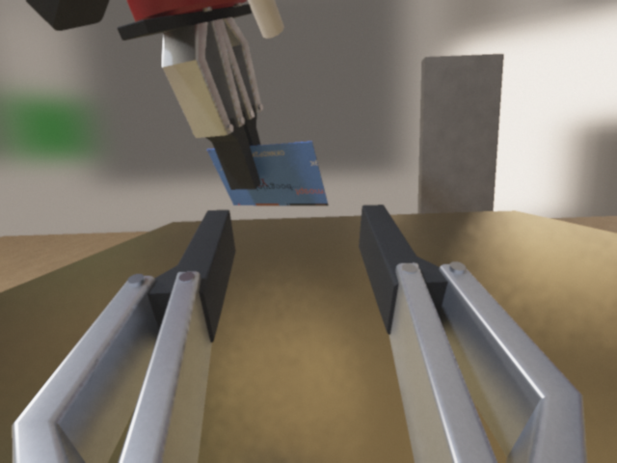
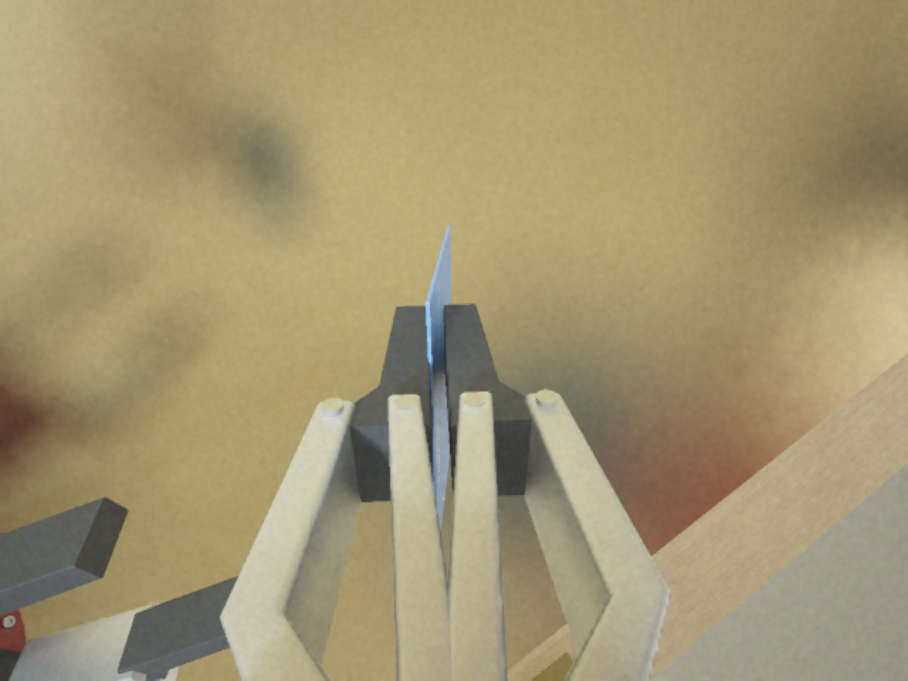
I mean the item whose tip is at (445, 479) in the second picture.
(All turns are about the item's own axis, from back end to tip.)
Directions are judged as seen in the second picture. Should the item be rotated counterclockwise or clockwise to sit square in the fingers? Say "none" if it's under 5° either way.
counterclockwise
